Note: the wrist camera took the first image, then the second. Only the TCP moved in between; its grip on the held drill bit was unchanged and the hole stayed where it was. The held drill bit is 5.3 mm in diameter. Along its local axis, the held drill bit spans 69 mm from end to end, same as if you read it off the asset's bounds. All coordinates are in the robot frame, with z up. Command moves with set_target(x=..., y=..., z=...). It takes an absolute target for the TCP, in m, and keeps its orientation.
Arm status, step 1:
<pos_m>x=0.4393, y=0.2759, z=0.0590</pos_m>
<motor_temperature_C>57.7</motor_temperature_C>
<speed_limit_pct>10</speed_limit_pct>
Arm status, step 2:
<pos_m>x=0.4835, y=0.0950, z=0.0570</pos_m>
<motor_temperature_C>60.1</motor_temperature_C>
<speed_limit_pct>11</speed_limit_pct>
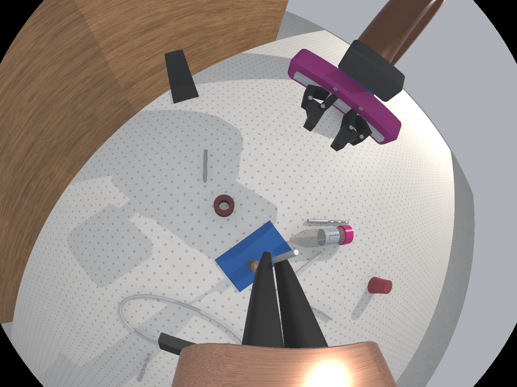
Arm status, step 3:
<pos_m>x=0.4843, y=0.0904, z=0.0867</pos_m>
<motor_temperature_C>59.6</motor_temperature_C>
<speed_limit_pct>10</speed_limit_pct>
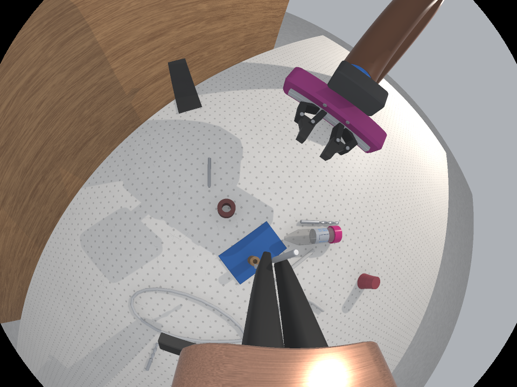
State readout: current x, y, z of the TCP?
x=0.4843, y=0.0904, z=0.0867
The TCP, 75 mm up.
set_target(x=0.4843, y=0.0904, z=0.1617)
